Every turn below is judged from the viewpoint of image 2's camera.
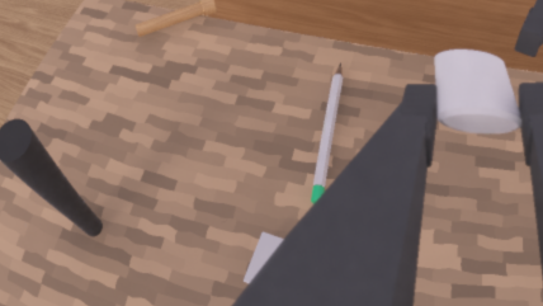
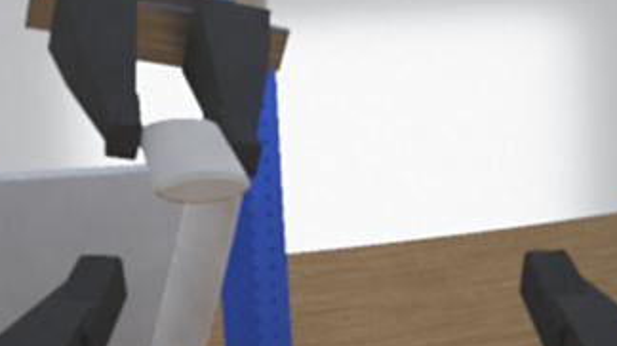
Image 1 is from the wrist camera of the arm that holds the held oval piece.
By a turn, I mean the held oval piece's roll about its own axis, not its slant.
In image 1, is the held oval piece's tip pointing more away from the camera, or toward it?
away
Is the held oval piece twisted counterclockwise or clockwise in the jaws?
counterclockwise
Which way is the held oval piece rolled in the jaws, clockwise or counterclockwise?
counterclockwise
